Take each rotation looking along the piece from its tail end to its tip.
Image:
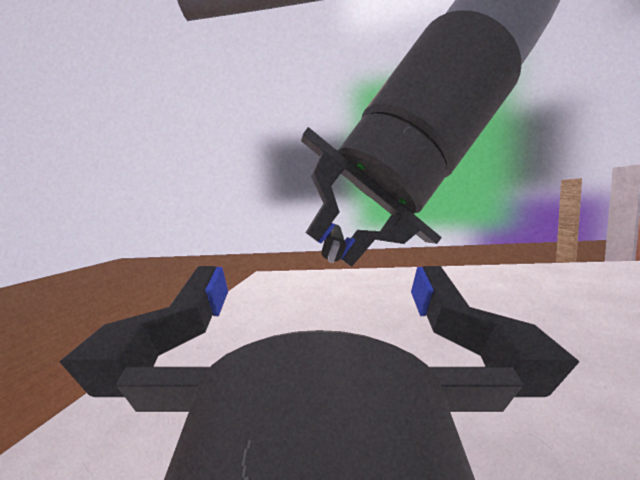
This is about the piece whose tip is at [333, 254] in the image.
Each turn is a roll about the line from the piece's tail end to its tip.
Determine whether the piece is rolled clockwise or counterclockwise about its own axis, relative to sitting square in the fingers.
Clockwise
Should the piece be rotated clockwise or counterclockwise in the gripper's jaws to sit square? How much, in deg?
Counterclockwise, 20 deg
